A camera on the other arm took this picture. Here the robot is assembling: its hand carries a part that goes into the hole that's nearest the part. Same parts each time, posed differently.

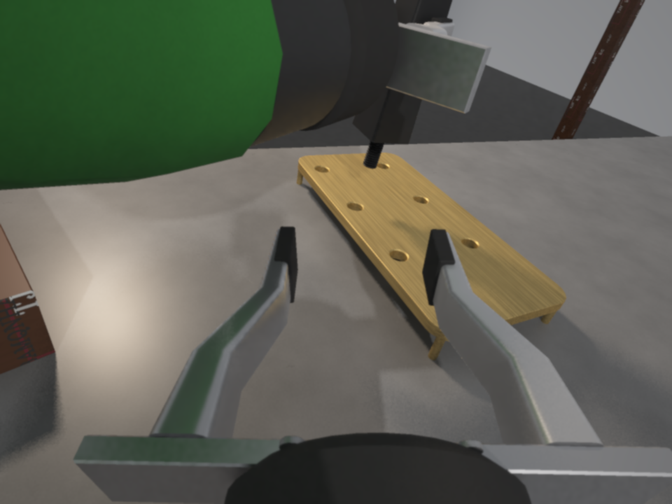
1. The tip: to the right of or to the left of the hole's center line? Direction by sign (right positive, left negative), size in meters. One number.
+0.003

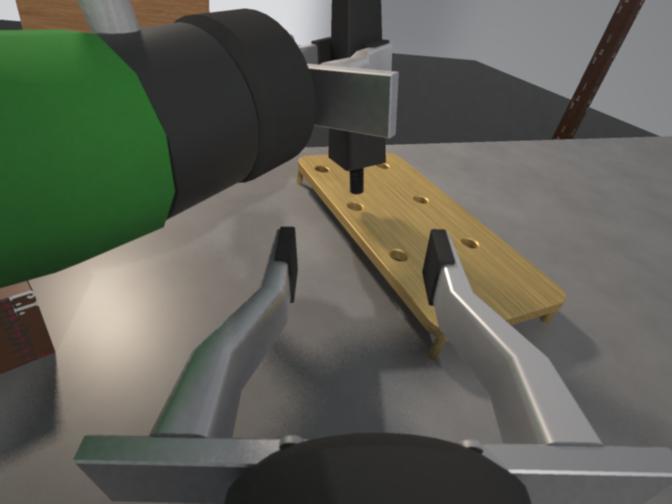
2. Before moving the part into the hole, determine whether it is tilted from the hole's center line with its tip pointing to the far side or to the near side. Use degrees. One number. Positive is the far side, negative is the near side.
0
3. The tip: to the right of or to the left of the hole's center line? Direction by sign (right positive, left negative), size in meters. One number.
-0.001

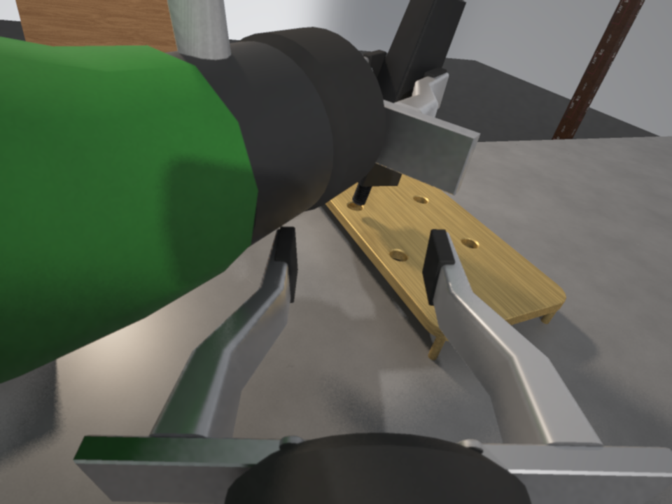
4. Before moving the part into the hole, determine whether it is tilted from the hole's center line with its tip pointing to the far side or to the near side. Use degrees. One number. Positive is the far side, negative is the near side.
+4
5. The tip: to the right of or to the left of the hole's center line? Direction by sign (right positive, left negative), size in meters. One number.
+0.002

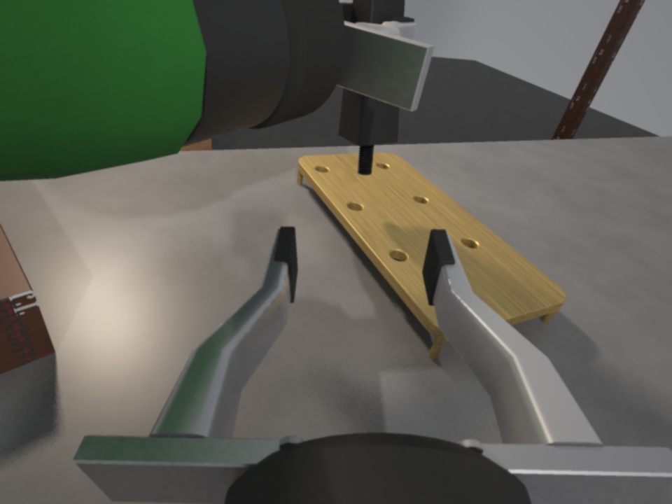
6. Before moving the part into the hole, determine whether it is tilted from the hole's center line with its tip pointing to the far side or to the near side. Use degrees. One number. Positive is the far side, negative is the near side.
-5
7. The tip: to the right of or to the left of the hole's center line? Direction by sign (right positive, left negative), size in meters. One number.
+0.001

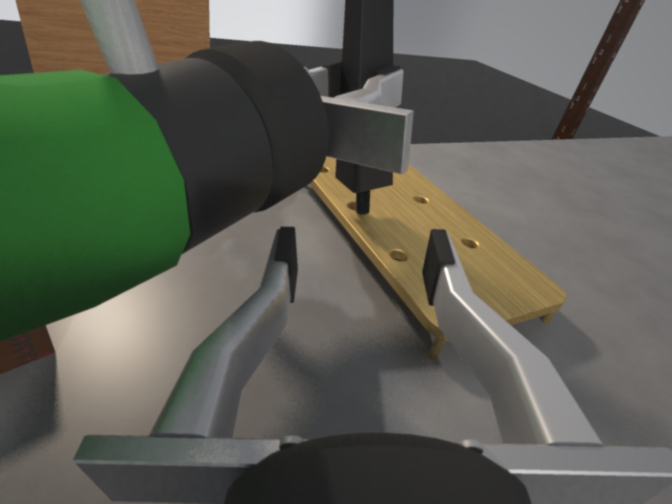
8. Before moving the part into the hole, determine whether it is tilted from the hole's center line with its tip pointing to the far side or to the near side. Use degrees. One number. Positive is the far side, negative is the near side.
0
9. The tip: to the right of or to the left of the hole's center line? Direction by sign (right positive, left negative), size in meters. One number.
+0.006

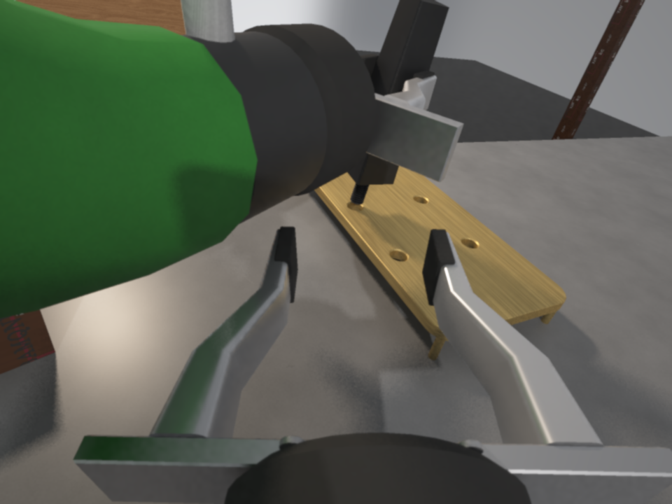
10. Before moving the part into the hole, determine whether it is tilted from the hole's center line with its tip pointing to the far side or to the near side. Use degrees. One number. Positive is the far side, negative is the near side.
+2
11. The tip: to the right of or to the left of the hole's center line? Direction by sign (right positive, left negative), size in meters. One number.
0.000

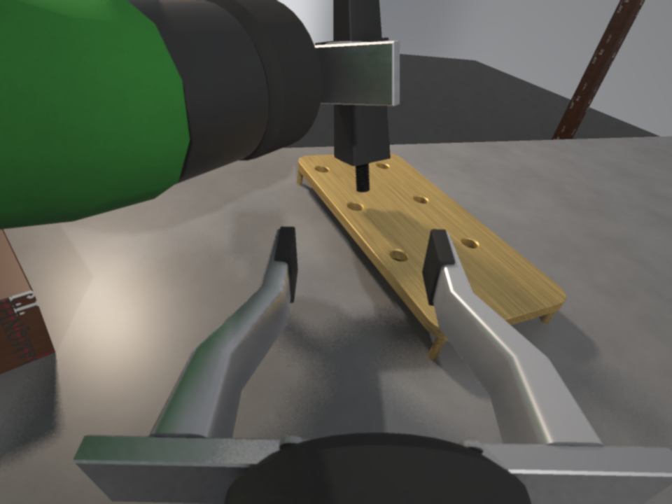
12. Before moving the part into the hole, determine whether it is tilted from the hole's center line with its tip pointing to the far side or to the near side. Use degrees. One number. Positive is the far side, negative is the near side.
-6
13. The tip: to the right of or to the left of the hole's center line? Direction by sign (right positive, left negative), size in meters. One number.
+0.003
